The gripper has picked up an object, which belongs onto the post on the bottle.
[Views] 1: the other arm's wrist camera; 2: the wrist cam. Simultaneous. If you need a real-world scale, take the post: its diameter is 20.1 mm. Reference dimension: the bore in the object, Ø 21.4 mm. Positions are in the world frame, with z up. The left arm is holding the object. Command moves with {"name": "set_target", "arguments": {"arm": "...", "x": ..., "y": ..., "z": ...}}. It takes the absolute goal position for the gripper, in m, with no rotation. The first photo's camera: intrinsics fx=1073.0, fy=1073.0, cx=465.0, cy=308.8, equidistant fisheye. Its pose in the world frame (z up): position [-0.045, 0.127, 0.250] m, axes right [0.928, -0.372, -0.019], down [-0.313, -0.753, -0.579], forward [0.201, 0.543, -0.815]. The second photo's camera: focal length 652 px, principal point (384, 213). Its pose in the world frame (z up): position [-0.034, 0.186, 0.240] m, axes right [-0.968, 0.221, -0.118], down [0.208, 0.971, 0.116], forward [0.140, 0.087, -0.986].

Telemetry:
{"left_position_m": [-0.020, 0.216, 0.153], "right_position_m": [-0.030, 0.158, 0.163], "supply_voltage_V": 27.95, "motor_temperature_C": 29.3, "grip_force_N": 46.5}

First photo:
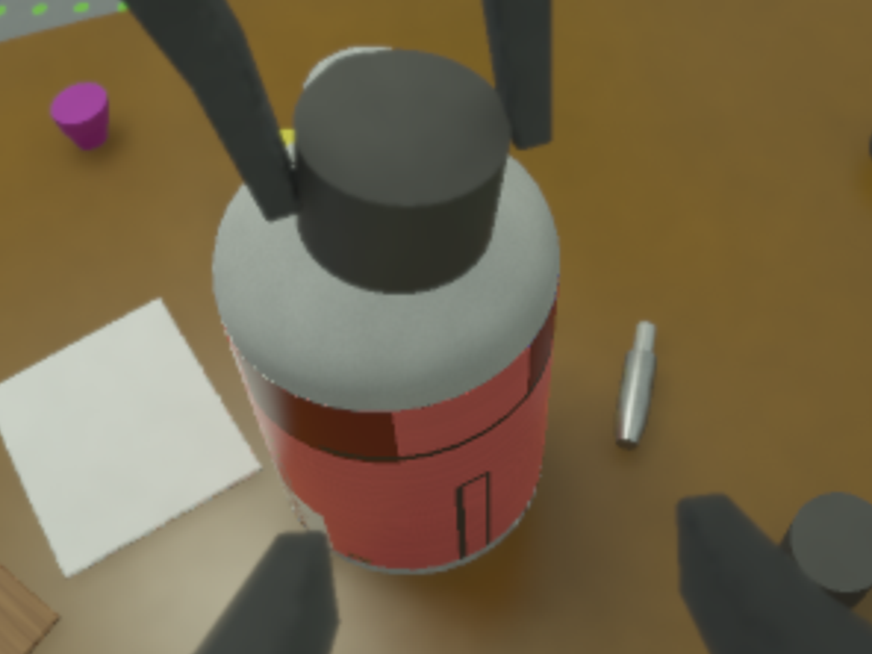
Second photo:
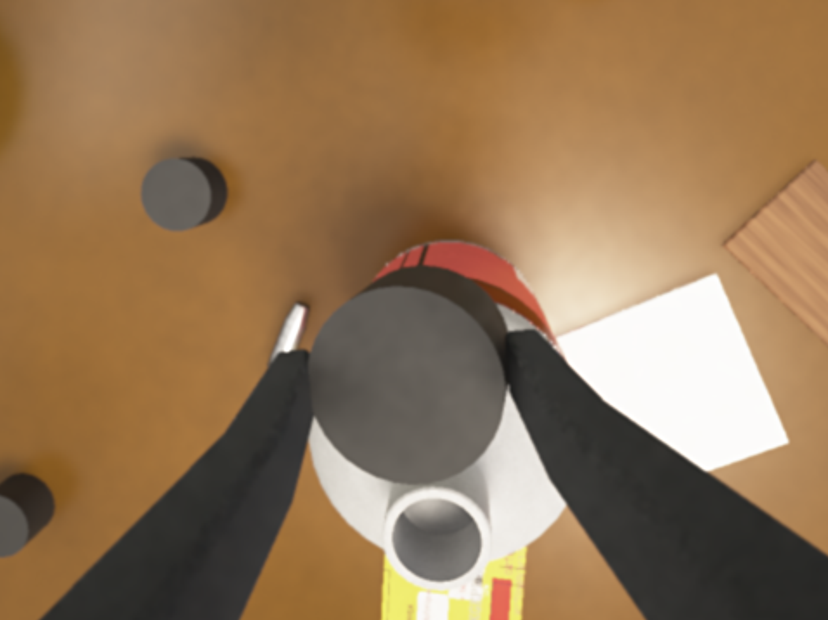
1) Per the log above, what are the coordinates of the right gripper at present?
[-0.030, 0.158, 0.163]
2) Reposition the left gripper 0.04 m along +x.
{"name": "set_target", "arguments": {"arm": "left", "x": 0.020, "y": 0.216, "z": 0.153}}
